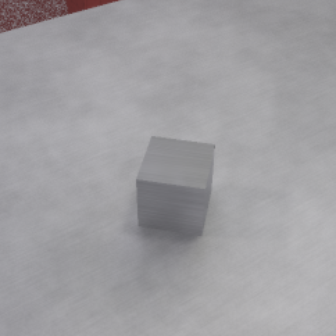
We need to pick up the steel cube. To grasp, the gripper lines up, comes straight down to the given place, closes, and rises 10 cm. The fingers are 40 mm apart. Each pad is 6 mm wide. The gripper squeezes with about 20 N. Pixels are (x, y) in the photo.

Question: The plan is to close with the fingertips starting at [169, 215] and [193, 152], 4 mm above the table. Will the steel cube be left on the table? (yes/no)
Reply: yes
